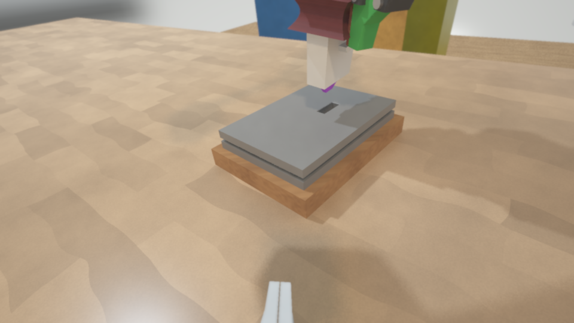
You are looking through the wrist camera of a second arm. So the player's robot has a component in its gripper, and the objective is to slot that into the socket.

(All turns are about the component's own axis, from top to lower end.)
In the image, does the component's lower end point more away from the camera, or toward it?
away
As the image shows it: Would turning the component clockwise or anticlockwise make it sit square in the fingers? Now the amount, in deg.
clockwise, 28 degrees
